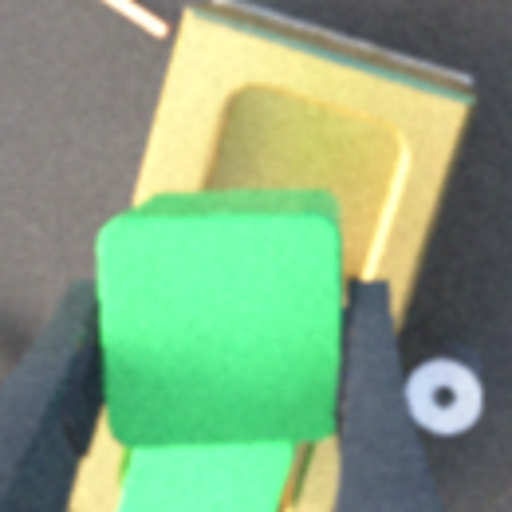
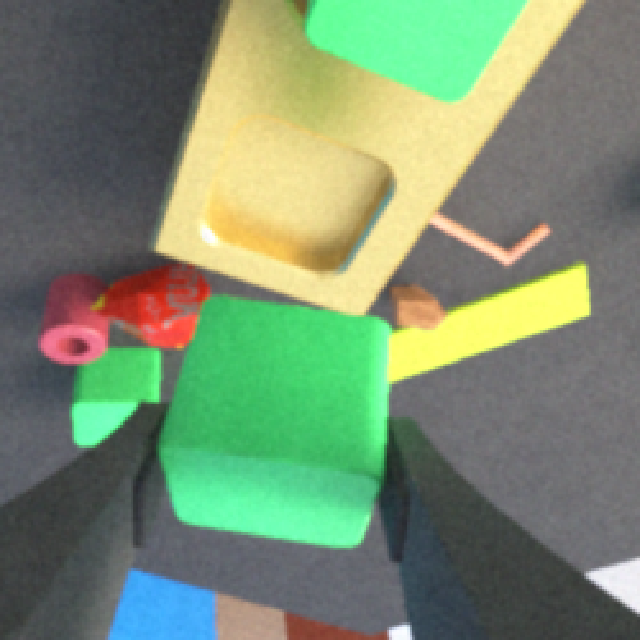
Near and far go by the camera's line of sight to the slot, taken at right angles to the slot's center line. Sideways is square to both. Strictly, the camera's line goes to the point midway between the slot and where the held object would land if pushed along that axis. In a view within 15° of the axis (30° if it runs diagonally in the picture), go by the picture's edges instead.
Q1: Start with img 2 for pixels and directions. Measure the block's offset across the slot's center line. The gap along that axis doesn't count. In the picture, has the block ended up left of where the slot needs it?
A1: No

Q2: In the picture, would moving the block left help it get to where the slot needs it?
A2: Yes

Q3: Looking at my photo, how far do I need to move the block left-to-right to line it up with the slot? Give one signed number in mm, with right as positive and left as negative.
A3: -2.9 mm

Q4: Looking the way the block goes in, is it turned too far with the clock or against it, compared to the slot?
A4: Against it

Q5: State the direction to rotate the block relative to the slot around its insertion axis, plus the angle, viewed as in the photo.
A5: clockwise, 18°

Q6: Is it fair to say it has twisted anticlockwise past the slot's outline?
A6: Yes

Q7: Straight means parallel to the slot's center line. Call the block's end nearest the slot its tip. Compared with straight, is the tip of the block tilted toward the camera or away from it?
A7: The tip is tilted 6° toward the camera.

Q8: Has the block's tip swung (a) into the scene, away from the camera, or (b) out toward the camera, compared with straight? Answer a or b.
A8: b

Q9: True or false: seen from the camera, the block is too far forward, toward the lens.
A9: True

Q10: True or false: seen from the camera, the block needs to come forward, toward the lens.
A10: False

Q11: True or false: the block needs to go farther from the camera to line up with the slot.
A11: True

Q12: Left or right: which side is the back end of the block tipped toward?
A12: Left
